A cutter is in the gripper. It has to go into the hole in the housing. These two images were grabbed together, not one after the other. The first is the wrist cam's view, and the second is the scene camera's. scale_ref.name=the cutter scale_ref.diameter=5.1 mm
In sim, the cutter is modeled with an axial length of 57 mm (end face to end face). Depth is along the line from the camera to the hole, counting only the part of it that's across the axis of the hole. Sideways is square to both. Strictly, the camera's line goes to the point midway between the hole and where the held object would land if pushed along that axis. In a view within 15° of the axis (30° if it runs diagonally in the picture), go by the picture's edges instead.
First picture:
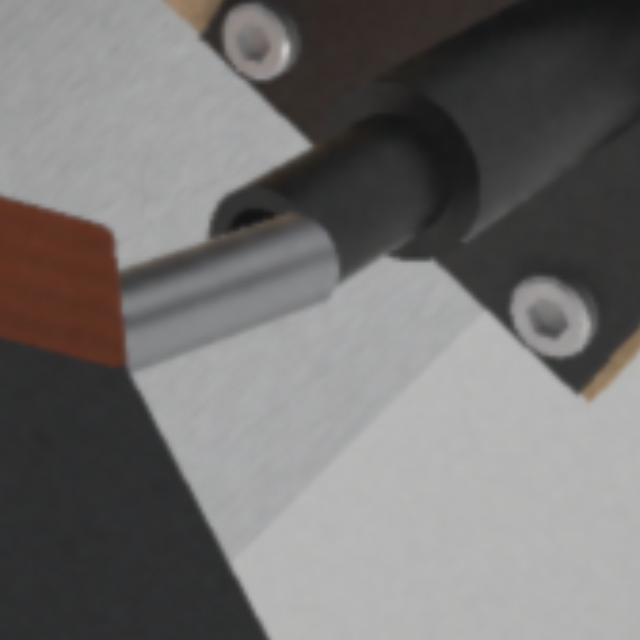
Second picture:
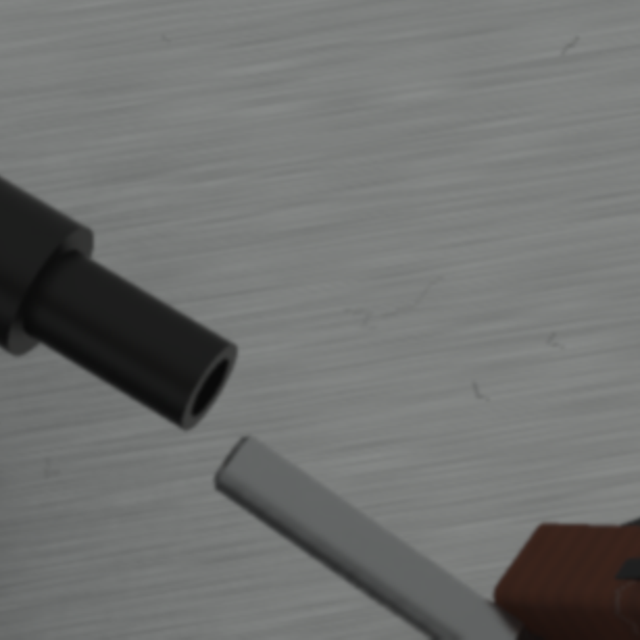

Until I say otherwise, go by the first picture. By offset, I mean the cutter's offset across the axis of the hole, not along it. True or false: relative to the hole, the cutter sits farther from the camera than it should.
False
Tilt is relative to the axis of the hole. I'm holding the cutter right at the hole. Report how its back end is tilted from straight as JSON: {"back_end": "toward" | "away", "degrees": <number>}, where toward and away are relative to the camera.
{"back_end": "away", "degrees": 2.9}
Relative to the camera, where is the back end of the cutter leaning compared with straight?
Away from the camera
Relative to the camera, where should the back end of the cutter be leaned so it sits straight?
Toward the camera
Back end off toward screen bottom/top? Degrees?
Toward screen top, 8.4°
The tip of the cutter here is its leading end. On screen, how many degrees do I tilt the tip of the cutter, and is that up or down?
8.4°, up
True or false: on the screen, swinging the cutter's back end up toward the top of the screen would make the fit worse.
True
